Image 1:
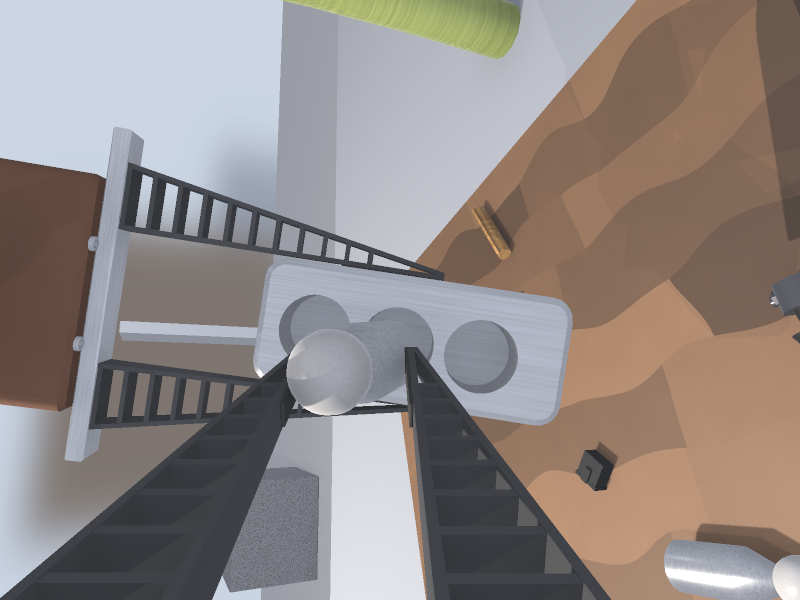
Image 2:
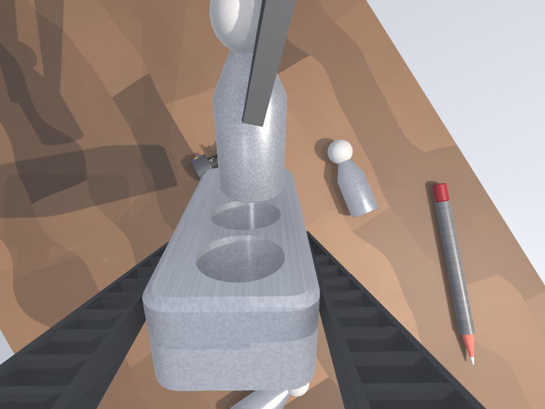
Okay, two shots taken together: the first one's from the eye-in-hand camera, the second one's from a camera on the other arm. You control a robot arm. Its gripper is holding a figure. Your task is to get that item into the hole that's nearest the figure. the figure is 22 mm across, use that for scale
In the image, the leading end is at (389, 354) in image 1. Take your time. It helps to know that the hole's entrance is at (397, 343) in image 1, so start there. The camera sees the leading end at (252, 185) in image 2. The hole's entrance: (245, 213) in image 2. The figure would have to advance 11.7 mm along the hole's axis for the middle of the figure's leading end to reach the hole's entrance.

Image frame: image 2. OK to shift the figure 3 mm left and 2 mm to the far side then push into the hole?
No. Tilt the figure's tail end 12.6° to the far side, pivoting on its leading end. Then make that move, and slide it straight in.
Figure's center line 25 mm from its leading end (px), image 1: (366, 360)
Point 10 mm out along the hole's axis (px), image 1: (396, 346)
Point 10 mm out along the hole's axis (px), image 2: (244, 188)
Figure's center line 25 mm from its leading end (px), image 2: (250, 116)
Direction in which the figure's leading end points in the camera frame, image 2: [0.00, 0.82, 0.58]
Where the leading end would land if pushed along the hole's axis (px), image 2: (252, 215)
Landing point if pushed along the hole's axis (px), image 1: (391, 350)
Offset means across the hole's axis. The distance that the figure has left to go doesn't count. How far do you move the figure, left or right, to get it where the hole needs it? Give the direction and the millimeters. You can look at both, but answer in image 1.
2 mm right
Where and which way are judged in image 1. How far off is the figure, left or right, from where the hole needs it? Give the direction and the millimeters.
2 mm left
